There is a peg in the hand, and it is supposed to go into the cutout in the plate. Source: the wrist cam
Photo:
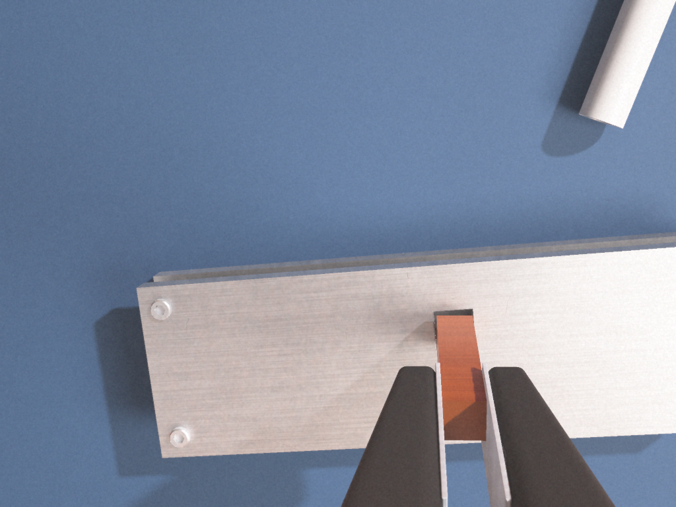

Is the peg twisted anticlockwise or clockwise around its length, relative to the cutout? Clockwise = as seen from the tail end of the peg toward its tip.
Clockwise
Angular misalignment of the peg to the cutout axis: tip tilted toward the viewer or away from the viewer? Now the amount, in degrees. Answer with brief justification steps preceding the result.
Tip at (454, 331)
30 mm back along its center line: (461, 396)
If it were straight, that would be at (461, 378)
The difference has a component of 18.0 px away from the viewer
At about 4.96 px/mm, that's 18.0 / 4.96 = 3.6 mm
Its tail end leans asin(3.6 / 30) = 7° that way, so its tip points toward the viewer
Final answer: 7 degrees toward
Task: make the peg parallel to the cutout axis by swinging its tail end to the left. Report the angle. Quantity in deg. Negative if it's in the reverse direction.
-1
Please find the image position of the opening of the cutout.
(454, 329)
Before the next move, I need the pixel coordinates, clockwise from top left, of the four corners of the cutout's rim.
(433, 312), (471, 309), (474, 345), (436, 348)
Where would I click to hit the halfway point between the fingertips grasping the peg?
(460, 400)
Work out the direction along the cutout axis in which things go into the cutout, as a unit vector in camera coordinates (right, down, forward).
[0.10, -0.20, 0.97]
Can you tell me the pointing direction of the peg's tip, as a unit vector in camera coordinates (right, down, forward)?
[0.10, -0.32, 0.94]
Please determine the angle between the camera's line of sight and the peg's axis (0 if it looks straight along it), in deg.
24
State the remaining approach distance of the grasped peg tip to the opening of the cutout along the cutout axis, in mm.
2.1 mm
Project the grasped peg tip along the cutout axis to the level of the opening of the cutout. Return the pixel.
(454, 329)
